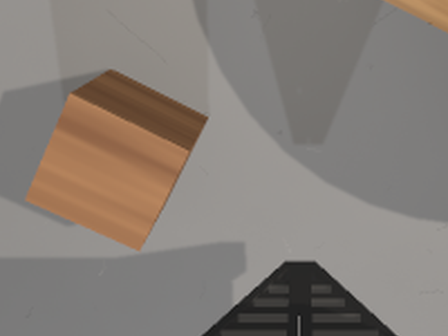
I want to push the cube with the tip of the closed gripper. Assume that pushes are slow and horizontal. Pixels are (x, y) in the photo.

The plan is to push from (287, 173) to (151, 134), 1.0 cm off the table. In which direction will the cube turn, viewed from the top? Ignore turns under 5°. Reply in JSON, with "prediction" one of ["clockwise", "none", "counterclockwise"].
{"prediction": "counterclockwise"}
